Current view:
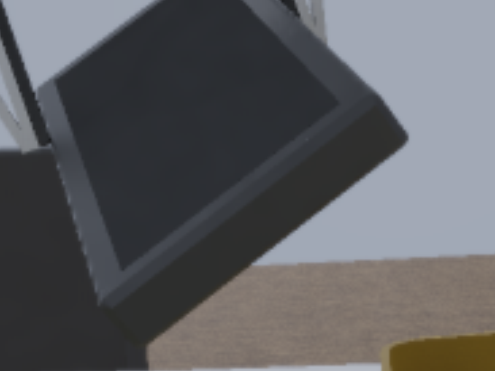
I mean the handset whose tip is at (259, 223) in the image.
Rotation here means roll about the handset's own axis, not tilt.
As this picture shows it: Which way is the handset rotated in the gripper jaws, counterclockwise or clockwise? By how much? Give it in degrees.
counterclockwise, 19 degrees
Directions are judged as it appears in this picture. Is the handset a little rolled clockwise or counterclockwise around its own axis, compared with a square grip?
counterclockwise
